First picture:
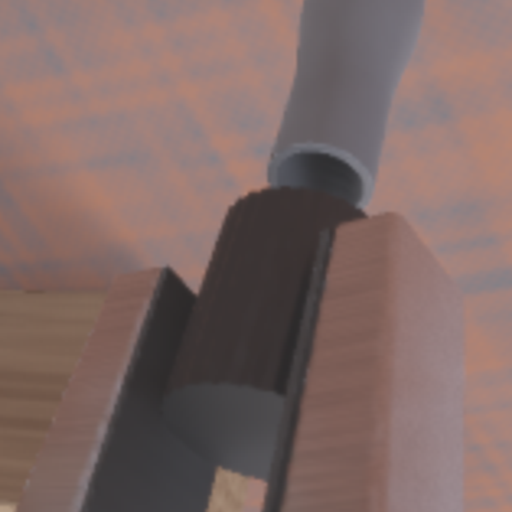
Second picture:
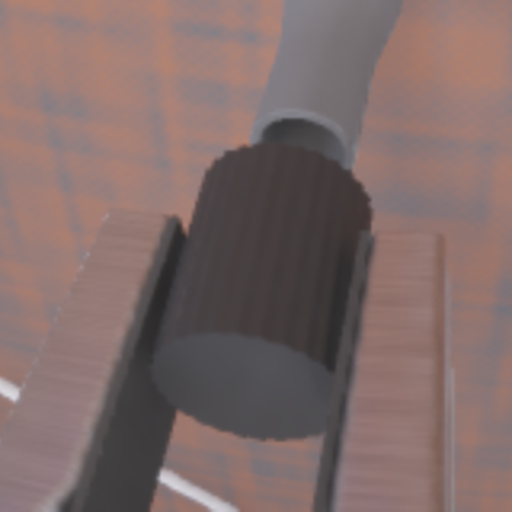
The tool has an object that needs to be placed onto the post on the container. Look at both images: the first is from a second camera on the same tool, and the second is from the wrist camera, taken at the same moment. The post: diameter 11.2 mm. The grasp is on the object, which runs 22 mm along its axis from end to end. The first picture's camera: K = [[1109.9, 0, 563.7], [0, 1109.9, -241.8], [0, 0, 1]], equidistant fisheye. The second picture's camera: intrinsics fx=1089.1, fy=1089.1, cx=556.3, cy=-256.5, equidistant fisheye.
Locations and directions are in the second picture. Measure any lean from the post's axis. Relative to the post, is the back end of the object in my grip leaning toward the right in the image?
Yes
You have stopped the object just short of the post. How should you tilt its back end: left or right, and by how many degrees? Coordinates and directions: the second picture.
Left, 2°
